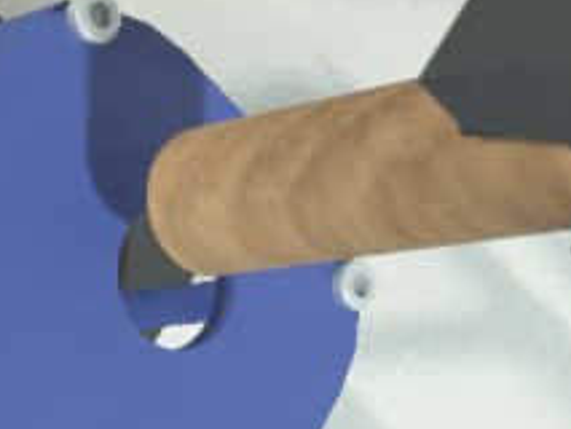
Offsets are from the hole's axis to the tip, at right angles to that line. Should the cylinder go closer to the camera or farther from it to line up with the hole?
Farther

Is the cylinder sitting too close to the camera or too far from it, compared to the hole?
Too close

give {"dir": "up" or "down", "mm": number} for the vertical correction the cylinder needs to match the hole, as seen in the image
{"dir": "down", "mm": 6.8}

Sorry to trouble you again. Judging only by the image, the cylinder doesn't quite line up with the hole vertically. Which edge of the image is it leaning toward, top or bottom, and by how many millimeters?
Top, 6.8 mm

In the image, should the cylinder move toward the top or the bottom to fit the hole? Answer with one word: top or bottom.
bottom
